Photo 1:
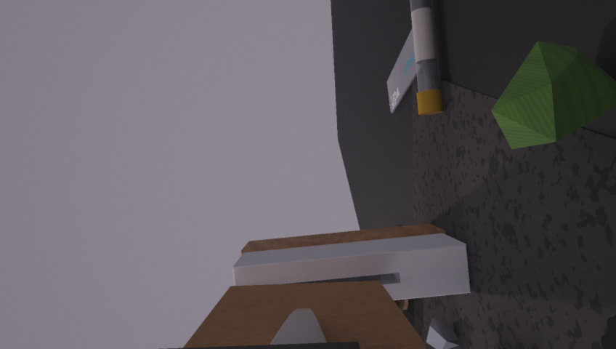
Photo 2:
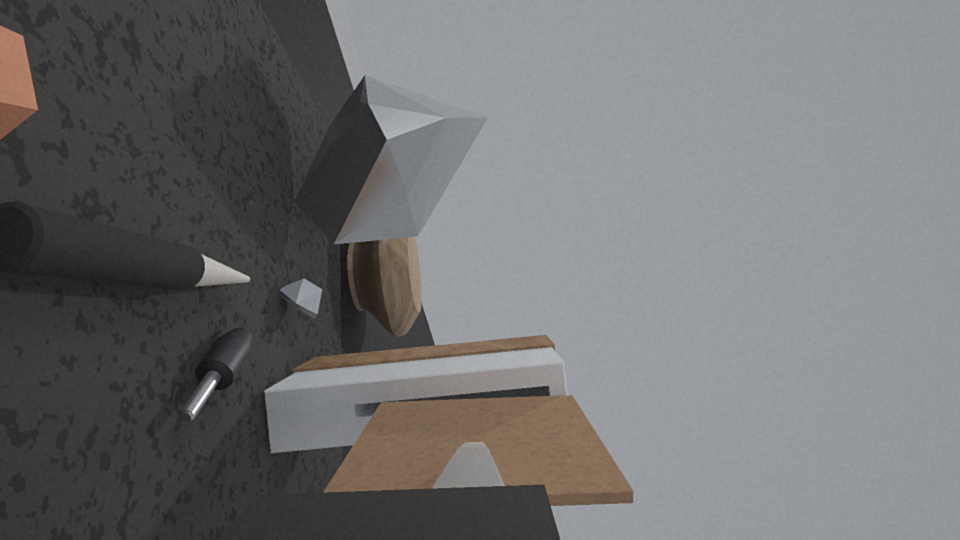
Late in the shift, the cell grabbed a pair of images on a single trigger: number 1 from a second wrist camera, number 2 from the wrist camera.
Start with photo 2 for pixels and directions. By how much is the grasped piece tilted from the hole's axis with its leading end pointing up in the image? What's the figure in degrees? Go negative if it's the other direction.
2
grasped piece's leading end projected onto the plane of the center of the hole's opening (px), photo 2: (476, 401)

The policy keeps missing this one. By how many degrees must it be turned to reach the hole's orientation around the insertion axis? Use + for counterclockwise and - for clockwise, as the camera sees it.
3°

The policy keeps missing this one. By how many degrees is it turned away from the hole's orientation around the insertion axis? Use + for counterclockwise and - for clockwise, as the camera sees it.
-3°
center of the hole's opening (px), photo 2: (452, 401)
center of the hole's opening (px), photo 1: (324, 285)
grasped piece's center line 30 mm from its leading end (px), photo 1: (304, 305)
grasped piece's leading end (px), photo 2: (476, 402)
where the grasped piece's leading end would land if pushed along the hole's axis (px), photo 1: (305, 285)
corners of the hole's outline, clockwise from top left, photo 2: (354, 404), (549, 385), (550, 398), (355, 417)
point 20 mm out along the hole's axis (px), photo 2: (449, 417)
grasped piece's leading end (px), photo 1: (305, 286)
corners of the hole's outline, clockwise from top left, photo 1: (247, 287), (399, 272), (400, 282), (249, 297)
